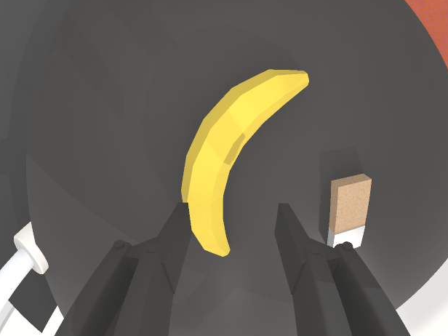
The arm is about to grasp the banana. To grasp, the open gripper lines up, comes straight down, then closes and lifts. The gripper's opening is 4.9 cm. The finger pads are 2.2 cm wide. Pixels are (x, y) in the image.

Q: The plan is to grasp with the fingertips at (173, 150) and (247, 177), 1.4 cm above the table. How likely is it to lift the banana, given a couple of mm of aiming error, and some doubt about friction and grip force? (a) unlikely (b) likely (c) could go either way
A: c
